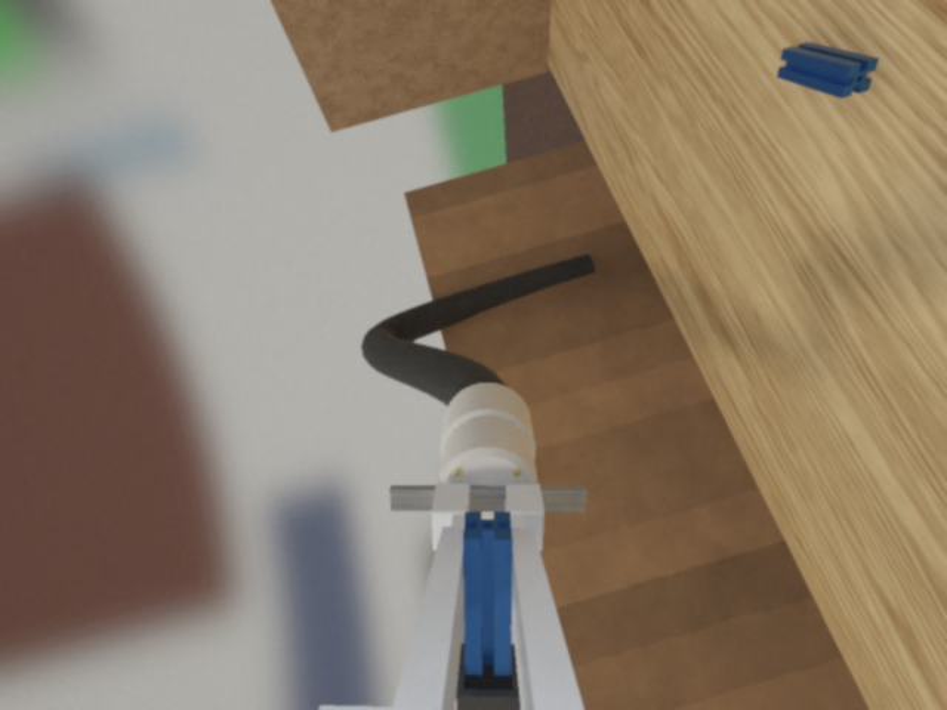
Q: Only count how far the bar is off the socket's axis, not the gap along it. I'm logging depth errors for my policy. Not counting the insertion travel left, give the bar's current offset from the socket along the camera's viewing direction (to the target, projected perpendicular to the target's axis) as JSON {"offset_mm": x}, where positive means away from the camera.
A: {"offset_mm": 2}
